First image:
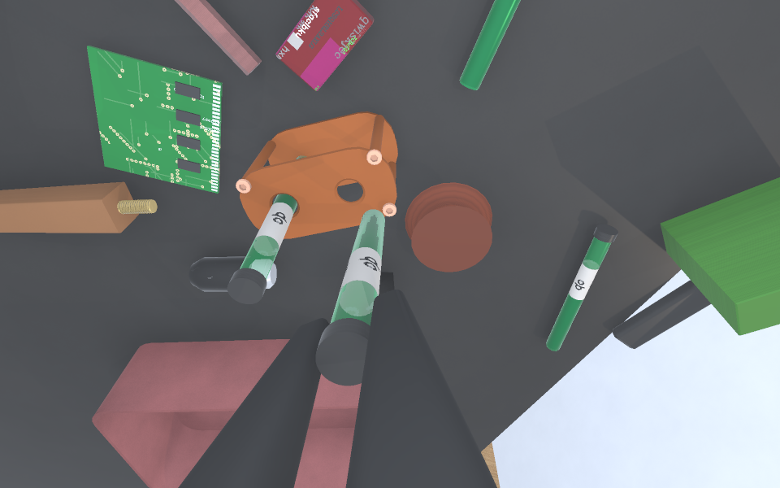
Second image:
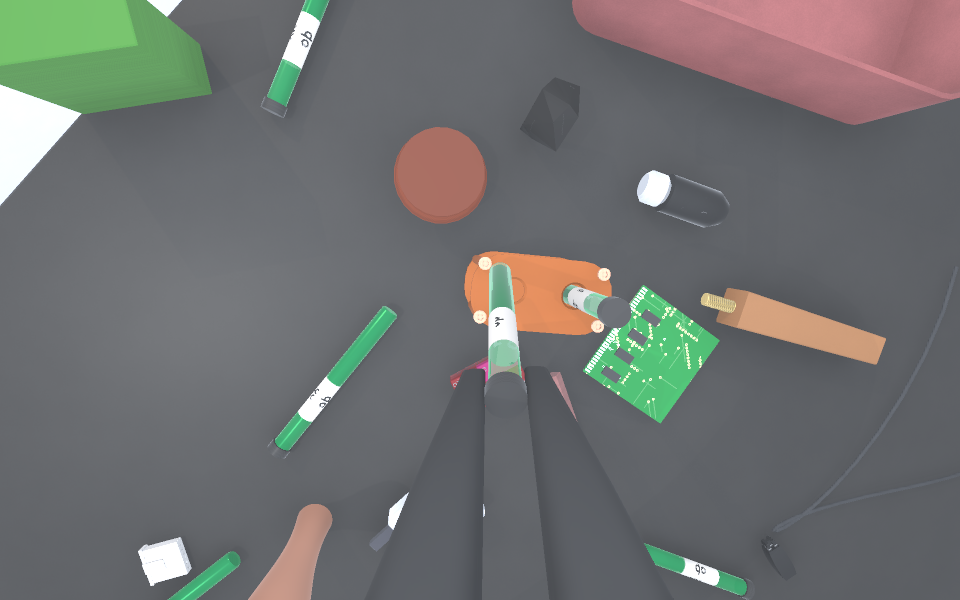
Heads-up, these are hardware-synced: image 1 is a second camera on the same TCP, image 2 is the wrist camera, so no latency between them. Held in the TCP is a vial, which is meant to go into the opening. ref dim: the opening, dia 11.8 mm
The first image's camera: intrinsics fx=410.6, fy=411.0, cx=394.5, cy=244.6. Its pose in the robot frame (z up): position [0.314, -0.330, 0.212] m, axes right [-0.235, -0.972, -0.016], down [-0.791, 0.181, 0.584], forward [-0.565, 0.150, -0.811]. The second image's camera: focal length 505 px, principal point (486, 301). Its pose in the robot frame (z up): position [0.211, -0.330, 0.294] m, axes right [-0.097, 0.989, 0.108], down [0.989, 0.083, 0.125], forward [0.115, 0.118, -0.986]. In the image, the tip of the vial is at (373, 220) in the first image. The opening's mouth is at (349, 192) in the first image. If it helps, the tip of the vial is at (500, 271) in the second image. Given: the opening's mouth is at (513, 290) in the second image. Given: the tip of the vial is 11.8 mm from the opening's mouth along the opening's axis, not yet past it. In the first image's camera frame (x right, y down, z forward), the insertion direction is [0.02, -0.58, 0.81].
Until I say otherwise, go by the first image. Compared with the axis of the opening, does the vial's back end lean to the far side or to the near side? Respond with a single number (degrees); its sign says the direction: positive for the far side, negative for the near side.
-17
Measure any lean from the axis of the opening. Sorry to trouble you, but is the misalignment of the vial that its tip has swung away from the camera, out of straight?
Yes
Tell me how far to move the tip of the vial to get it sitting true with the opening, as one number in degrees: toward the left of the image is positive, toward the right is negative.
2°
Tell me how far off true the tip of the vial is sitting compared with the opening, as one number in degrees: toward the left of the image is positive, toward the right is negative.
-2°
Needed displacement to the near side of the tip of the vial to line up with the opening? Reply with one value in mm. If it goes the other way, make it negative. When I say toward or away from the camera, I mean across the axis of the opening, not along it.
4.8
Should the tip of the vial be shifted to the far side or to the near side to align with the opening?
Near side
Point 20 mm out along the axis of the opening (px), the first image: (344, 216)
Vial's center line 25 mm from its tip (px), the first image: (370, 237)
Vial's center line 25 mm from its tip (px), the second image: (500, 292)
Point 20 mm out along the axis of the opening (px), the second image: (520, 295)
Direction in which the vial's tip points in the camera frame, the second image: [0.01, -0.39, 0.92]
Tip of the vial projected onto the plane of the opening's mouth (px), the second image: (496, 270)
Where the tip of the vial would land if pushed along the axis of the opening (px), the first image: (375, 206)
